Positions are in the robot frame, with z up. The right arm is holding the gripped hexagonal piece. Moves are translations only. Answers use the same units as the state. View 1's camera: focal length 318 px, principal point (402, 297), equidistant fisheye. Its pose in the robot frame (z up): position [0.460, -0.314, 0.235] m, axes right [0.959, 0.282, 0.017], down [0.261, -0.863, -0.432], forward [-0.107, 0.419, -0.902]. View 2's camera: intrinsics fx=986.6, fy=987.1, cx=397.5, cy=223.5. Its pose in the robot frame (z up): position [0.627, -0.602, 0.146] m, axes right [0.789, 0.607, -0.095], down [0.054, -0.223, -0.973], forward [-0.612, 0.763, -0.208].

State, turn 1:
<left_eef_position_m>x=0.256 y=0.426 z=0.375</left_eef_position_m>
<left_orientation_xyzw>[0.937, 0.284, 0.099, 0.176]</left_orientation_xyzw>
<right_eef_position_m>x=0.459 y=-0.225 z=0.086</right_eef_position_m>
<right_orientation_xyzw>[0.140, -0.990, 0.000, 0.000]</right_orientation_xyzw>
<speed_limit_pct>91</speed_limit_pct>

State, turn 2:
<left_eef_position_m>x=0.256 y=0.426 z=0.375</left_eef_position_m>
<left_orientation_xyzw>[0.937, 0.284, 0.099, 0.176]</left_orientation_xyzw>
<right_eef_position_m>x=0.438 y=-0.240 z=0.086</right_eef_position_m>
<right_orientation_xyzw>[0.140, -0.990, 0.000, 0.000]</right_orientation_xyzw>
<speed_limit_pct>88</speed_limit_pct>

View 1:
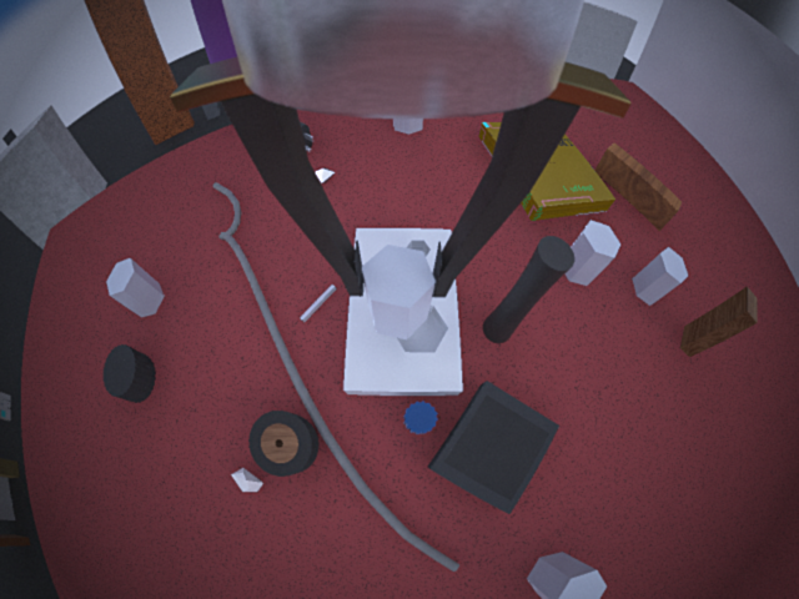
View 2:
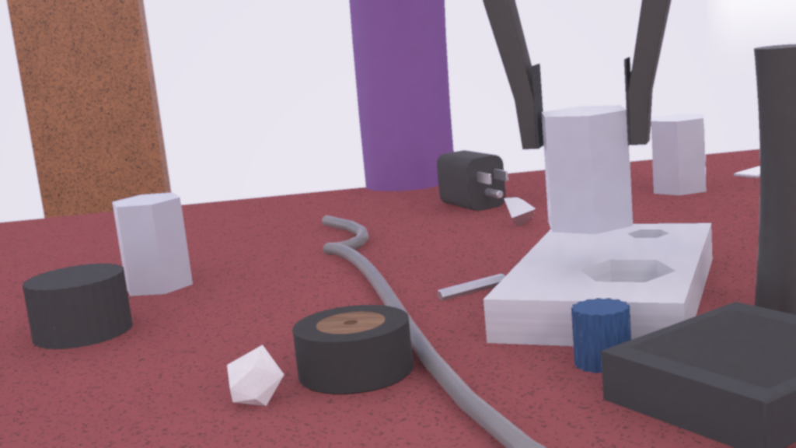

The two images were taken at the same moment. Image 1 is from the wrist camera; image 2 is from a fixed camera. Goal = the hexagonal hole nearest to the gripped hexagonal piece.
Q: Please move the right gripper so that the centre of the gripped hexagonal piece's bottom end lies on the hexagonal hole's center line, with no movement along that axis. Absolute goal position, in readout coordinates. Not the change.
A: x=0.453 y=-0.239 z=0.086
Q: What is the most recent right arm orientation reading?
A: [0.140, -0.990, 0.000, 0.000]
